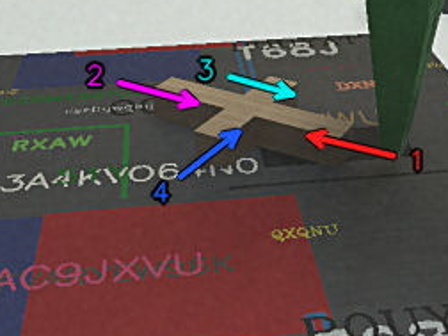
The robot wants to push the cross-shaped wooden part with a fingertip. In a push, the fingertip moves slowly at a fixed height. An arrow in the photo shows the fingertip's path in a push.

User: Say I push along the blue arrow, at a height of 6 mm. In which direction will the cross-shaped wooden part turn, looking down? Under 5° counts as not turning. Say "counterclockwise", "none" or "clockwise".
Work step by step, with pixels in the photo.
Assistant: The push goes from (180, 176) to (238, 132).
In the photo, it goes mostly right.
The center of mass is at (249, 119).
The push's line passes through the center of mass.
Pushing right, through the center of mass, slides it with almost no turn.
Answer: none
